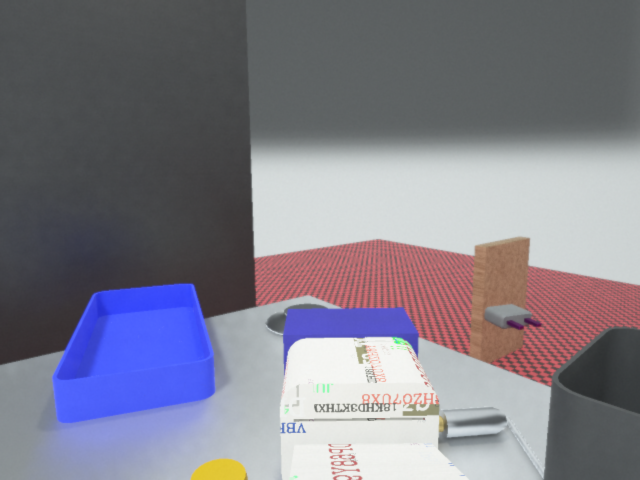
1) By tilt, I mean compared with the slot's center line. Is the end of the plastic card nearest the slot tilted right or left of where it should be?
left
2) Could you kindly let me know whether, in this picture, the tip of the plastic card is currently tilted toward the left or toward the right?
The tip is tilted toward the left.
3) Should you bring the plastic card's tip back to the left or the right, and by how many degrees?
The right, 4°
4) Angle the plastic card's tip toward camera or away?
toward
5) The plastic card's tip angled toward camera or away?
away
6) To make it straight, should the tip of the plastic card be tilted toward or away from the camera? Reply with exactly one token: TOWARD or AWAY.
TOWARD
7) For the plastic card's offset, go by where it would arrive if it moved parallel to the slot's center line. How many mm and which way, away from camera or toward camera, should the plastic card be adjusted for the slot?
5.6 mm toward the camera.
